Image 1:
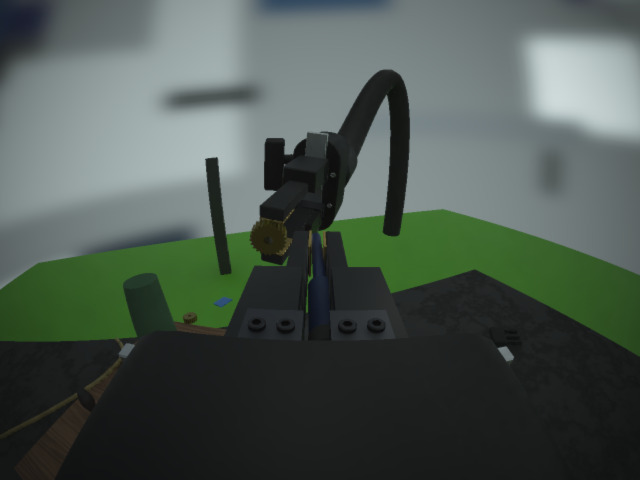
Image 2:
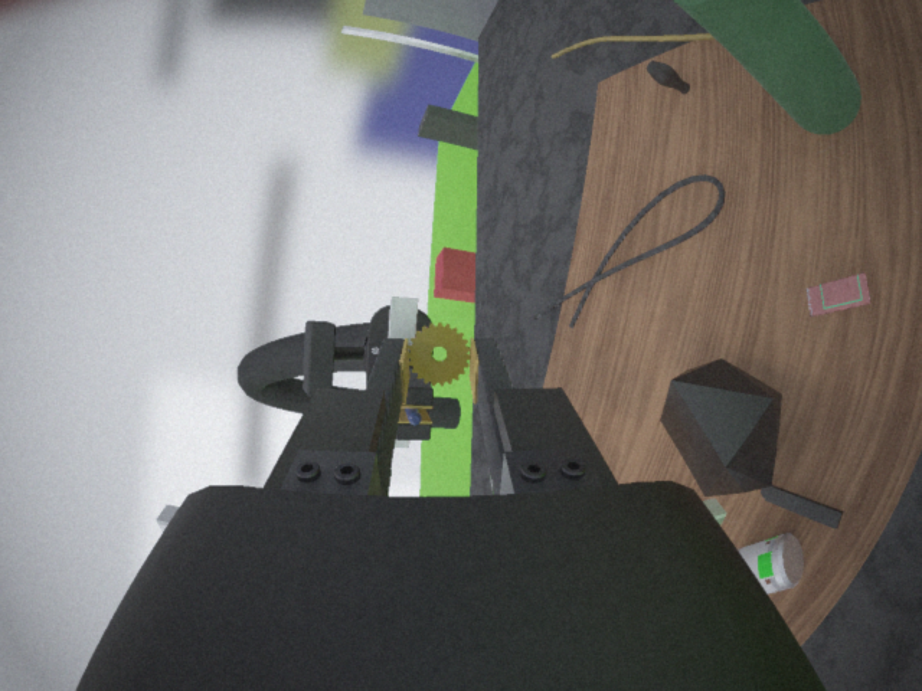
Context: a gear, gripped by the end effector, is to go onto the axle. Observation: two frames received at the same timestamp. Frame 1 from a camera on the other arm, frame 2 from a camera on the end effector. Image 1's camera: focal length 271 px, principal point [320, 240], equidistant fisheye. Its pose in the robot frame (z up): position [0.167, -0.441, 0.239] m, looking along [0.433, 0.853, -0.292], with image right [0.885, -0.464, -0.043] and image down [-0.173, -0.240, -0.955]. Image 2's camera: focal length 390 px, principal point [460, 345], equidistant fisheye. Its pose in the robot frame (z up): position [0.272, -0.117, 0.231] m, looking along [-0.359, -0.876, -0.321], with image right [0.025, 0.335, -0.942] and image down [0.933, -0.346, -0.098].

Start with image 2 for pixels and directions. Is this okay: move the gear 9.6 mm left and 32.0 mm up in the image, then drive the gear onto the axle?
No. That move goes the wrong way. Swing the gear's rear end 12 deg right, pivoting on its leading end. Shift the gear 9.6 mm left and 32.0 mm down in the image. Then guide it straight on.

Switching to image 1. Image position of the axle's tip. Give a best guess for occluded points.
[315, 236]

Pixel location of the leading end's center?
[268, 240]

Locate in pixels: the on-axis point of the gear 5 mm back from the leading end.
[268, 236]

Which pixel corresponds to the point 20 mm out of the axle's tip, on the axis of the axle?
[314, 226]

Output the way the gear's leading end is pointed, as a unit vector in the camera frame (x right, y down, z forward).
[0.06, 0.56, -0.82]

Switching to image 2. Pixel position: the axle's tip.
[415, 419]

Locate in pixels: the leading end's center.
[439, 353]

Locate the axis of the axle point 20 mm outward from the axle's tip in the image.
[420, 431]

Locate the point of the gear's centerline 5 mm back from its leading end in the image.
[439, 353]

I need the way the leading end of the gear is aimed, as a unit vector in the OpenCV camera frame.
[-0.02, -0.04, 1.00]

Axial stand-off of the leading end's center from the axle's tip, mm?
12.0 mm

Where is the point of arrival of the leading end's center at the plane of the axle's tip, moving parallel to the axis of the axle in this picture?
[435, 350]

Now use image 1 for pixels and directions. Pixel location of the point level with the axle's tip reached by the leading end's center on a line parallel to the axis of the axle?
[265, 247]

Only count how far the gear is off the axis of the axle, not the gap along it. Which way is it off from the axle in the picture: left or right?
Left

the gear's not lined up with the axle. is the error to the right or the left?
to the left
